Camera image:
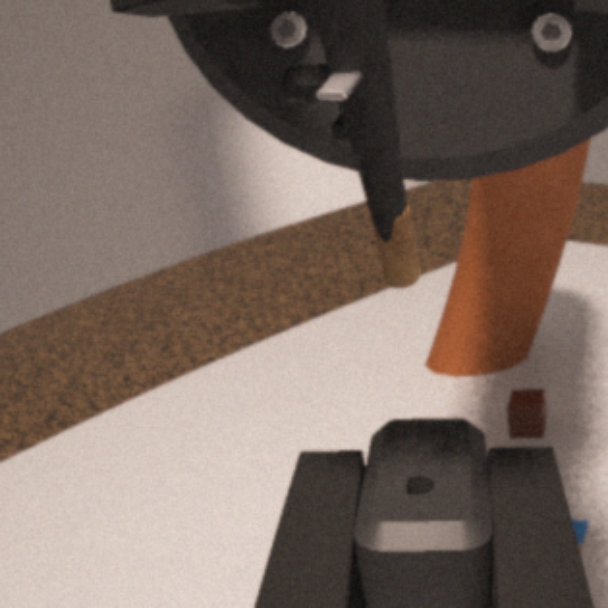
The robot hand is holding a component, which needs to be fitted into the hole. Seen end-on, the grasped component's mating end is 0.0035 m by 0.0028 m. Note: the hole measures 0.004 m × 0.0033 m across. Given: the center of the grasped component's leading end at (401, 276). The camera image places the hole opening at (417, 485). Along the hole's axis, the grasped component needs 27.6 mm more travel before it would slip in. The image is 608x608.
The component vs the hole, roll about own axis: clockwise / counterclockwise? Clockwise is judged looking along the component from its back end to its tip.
clockwise
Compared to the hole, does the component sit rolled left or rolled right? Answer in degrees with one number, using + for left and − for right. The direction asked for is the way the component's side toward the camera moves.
16.8
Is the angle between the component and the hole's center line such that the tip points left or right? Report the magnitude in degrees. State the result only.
right, 6.6°
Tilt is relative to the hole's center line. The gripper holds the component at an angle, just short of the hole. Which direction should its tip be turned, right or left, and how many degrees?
Left, 6.6 degrees
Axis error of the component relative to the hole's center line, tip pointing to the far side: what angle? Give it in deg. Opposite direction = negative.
22.1
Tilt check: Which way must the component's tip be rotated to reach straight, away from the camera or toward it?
The tip must be rotated 22.1° toward the camera.
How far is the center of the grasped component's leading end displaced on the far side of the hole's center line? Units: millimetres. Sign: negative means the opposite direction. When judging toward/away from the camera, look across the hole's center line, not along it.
-7.7
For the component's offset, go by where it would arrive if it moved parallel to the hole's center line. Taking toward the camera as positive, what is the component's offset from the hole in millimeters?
7.7 mm
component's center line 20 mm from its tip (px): (363, 79)
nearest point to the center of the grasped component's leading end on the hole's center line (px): (406, 253)
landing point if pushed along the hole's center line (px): (414, 524)
